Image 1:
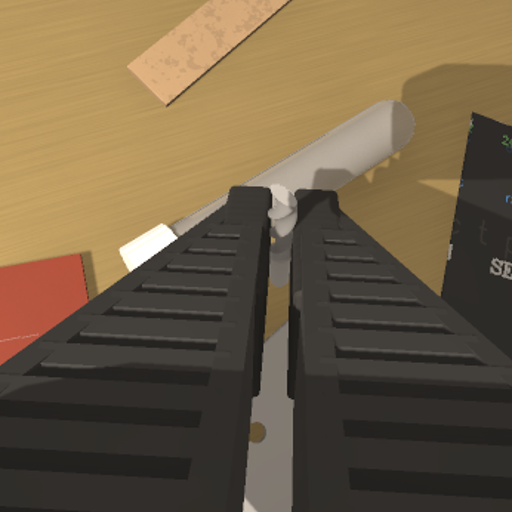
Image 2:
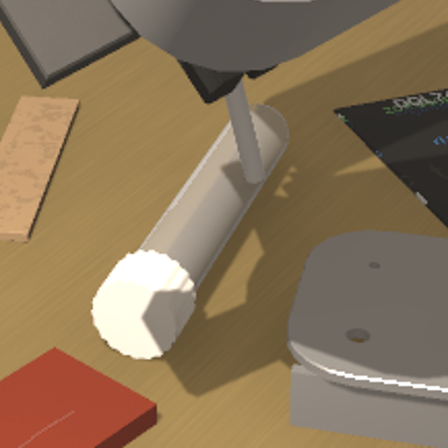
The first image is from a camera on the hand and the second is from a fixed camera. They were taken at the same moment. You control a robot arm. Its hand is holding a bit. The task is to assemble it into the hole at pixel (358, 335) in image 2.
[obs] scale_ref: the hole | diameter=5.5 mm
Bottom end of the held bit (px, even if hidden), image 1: [279, 277]
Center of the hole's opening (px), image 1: [256, 432]
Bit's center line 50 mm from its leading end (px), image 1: [281, 227]
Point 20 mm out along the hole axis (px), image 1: [274, 440]
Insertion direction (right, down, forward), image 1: [-0.23, 0.25, 0.94]
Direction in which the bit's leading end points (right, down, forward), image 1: [0.01, 0.28, 0.96]
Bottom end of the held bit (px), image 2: [255, 178]
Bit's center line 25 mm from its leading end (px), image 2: [234, 93]
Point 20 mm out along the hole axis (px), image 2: [361, 260]
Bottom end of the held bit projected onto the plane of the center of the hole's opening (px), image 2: [254, 256]
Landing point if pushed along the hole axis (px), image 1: [260, 288]
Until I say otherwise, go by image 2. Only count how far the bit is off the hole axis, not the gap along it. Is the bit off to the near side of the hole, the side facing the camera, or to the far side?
far
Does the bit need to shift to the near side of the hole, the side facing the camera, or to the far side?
near
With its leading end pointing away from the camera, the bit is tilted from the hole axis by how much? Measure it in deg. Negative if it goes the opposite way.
8
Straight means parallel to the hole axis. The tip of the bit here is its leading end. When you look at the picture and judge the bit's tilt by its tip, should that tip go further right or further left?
The tip should go further left.
